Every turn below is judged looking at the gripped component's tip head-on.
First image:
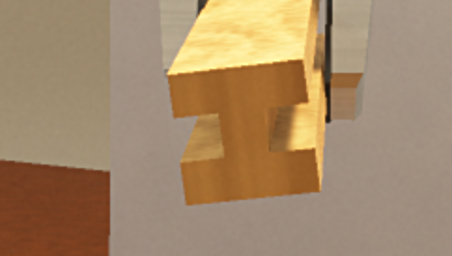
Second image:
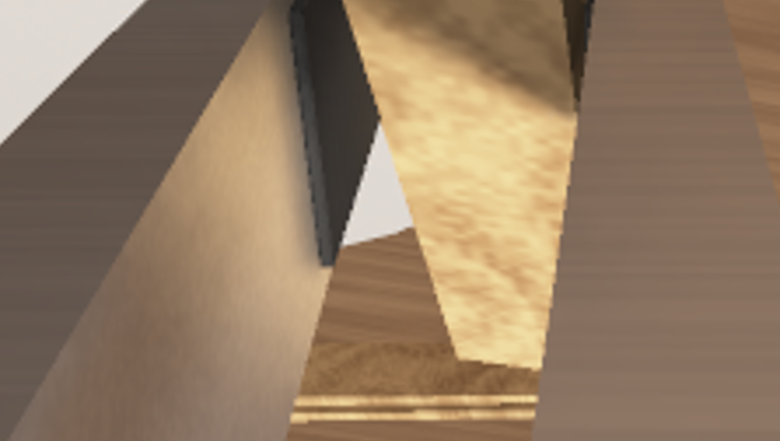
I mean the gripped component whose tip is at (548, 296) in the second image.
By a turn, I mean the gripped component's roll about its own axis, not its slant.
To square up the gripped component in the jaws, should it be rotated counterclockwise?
No

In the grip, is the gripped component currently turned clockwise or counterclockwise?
Counterclockwise
